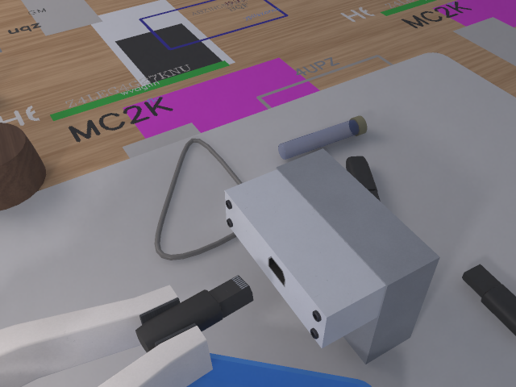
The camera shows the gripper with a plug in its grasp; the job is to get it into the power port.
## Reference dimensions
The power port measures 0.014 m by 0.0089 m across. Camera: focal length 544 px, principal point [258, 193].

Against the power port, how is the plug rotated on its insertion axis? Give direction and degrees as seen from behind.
Anticlockwise 10°
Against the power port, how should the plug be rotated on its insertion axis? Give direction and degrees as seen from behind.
Clockwise 10°
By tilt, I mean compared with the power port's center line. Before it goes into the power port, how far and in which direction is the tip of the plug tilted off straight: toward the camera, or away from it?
3° away from the camera
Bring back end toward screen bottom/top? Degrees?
Toward screen top, 4°
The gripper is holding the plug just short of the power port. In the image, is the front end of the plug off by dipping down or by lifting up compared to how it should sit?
up
